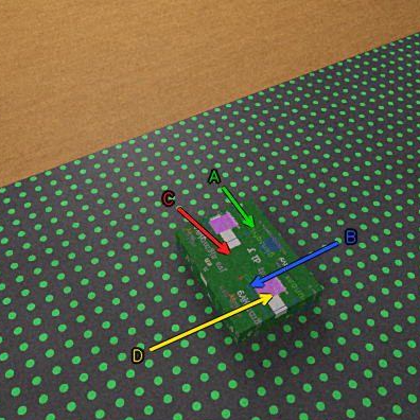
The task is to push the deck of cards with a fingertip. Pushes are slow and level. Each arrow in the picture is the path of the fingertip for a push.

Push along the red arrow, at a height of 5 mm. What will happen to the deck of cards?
It slides along with almost no turn.
